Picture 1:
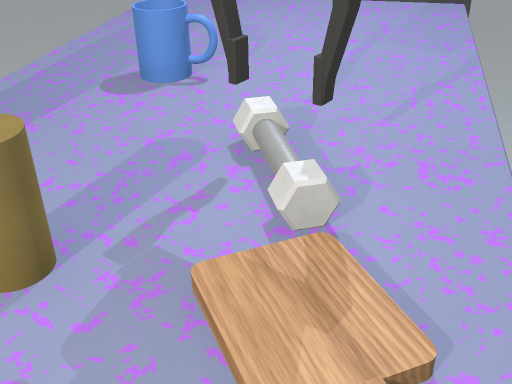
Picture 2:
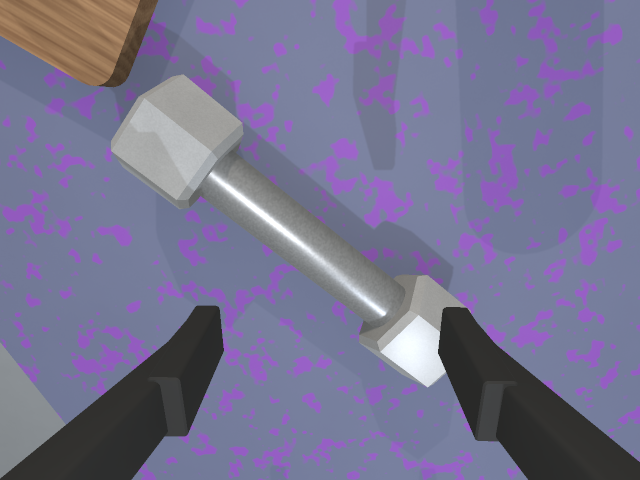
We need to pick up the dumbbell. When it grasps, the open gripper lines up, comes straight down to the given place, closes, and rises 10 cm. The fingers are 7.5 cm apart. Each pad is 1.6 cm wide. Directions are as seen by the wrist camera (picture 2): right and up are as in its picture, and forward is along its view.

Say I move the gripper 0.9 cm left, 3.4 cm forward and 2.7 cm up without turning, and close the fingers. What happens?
It slips out of the fingers as they lift.

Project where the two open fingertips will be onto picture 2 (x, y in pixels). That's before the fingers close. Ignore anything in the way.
(221, 248) and (394, 248)

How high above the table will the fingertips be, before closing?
2.9 cm

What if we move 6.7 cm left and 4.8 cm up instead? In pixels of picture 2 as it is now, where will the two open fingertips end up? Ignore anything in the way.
(29, 192) and (243, 192)

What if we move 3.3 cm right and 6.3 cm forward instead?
(317, 301) and (466, 301)

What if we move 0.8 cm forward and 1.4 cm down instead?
(227, 361) and (432, 363)
